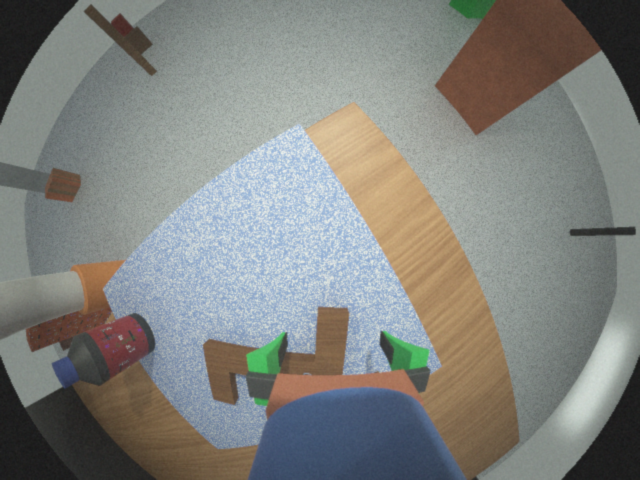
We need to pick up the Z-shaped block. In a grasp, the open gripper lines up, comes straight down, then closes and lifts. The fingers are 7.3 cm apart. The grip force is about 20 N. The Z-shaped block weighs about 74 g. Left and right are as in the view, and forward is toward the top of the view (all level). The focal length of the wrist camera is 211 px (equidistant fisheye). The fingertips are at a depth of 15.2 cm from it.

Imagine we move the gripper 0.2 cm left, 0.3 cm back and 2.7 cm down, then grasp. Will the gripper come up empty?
Yes.

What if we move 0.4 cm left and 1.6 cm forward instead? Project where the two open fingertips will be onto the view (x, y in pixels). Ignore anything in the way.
(281, 320) and (375, 320)

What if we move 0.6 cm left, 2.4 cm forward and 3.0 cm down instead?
(284, 300) and (366, 300)

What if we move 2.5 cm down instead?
(291, 326) and (372, 326)

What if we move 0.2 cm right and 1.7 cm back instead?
(290, 356) and (379, 354)

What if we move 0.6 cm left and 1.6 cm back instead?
(281, 355) and (371, 355)

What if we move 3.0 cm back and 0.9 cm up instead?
(288, 375) and (378, 373)
